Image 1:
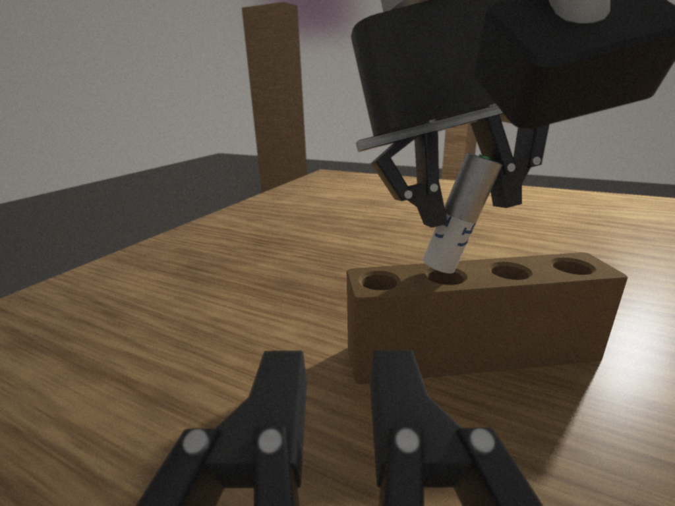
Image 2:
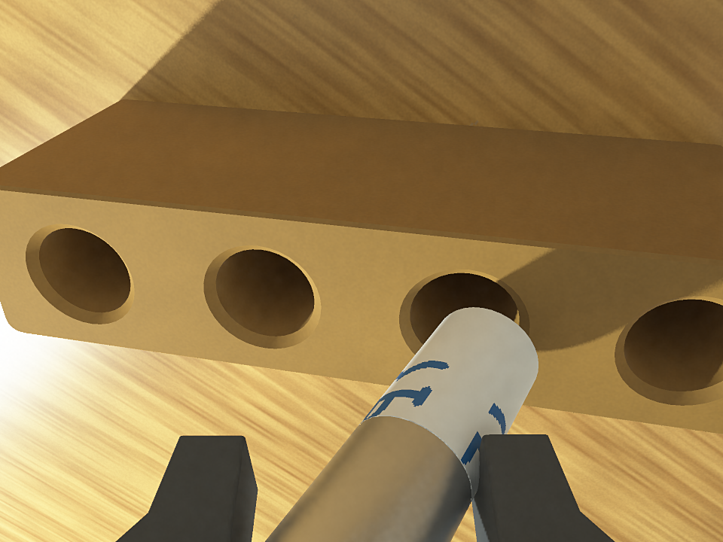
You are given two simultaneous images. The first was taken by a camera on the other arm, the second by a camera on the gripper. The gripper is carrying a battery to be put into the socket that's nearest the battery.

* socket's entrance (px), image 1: (445, 275)
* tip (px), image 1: (438, 265)
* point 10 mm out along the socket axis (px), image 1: (447, 260)
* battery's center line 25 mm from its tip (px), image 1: (453, 229)
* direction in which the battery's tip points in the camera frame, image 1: [-0.29, 0.89, 0.36]
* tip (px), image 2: (486, 353)
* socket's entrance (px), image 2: (463, 325)
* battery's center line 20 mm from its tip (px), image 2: (445, 415)
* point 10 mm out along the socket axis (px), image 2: (459, 355)
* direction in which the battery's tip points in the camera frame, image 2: [0.50, -0.45, 0.74]
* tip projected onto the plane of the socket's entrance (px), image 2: (487, 333)
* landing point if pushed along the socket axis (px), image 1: (437, 274)
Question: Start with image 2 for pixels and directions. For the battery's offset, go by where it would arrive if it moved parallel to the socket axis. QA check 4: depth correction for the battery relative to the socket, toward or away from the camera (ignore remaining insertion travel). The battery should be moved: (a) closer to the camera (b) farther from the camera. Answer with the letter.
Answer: a
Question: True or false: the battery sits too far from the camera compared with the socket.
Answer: True
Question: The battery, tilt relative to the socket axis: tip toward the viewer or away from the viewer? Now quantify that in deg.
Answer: away, 1 degree
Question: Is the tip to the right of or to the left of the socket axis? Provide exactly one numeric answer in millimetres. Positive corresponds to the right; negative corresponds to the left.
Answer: 5.0
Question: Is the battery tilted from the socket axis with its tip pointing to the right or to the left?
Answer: right
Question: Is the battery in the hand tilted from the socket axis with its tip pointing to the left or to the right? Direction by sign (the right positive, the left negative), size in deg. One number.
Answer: 18
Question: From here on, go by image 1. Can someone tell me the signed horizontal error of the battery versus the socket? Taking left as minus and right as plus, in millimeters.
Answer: -5.2 mm
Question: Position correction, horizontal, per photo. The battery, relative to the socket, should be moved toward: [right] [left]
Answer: Right
